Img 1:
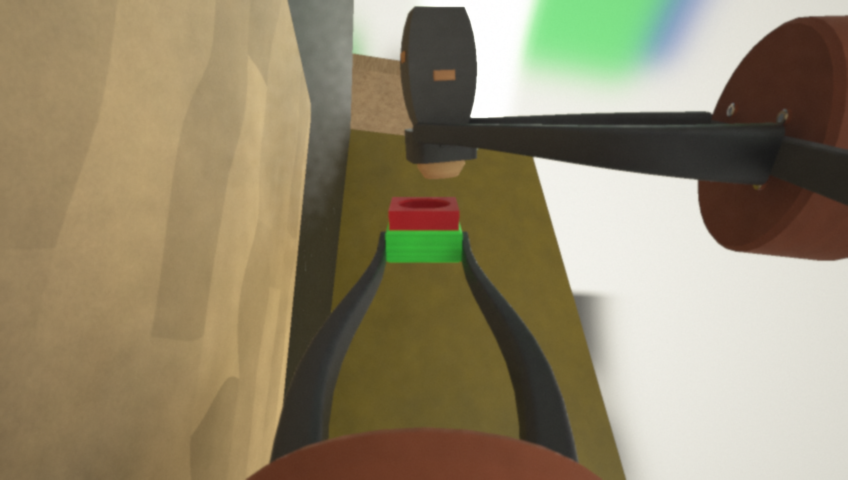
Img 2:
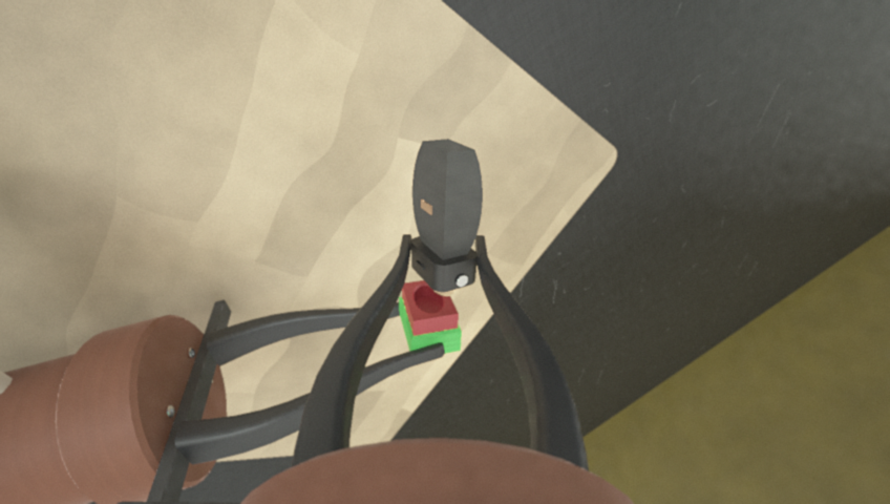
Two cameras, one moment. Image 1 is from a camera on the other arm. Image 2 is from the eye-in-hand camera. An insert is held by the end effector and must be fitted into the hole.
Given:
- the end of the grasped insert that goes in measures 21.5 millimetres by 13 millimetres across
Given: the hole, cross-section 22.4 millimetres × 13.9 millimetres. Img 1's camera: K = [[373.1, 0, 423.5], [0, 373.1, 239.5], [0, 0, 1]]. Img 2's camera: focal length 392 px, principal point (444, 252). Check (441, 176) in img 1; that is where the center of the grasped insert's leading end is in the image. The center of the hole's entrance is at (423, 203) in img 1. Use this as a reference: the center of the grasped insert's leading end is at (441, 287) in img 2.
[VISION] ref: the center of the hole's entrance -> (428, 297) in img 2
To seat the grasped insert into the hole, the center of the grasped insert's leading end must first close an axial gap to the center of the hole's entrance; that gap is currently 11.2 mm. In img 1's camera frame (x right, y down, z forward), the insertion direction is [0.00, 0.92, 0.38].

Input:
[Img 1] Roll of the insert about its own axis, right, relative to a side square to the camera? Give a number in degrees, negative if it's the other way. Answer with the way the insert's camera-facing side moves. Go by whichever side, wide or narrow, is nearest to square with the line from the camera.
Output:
+16
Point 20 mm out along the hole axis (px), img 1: (423, 158)
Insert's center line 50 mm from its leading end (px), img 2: (446, 182)
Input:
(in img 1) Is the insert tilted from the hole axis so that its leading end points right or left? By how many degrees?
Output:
Right, 3°
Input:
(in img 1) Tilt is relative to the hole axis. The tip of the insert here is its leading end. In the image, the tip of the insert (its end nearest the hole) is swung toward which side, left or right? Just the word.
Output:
right
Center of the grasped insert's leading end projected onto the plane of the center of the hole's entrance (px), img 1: (441, 200)
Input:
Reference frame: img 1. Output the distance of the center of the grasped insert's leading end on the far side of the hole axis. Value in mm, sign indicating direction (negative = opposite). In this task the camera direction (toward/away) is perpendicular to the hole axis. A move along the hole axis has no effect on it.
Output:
+5
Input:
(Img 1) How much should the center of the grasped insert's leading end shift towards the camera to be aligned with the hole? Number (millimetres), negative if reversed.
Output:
+5
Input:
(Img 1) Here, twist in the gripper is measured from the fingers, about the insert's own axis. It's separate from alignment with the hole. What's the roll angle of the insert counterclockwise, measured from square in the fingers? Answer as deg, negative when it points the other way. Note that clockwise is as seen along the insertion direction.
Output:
+30
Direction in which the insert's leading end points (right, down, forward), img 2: [-0.04, 0.88, 0.47]
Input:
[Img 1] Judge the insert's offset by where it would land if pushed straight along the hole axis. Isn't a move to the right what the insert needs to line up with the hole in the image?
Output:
No
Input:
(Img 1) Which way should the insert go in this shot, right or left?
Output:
It should go left.
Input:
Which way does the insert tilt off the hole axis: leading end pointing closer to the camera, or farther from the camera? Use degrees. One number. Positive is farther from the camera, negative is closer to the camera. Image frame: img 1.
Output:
-2
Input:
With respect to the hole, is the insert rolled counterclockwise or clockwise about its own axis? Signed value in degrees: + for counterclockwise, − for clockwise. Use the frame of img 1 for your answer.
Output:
+14
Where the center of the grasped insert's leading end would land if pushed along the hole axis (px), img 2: (441, 306)
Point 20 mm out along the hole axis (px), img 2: (428, 263)
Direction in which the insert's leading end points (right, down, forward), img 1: [0.05, 0.93, 0.35]
